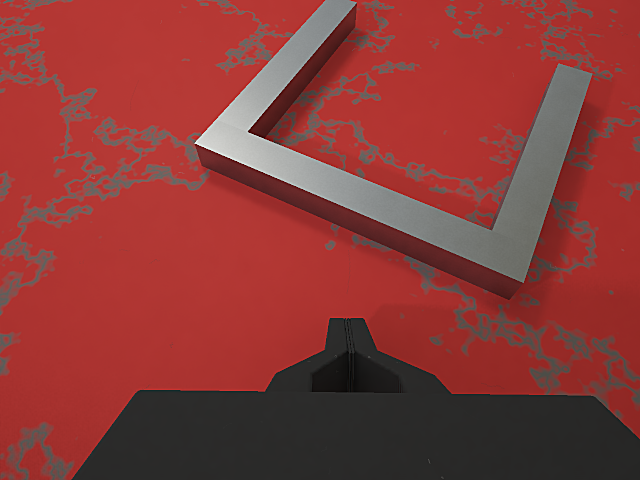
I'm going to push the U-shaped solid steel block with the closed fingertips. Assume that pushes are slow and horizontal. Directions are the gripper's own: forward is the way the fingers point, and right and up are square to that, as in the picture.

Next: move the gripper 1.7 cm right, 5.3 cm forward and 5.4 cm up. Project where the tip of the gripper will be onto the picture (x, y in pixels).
(380, 183)

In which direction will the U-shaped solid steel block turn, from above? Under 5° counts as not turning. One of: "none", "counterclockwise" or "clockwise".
none
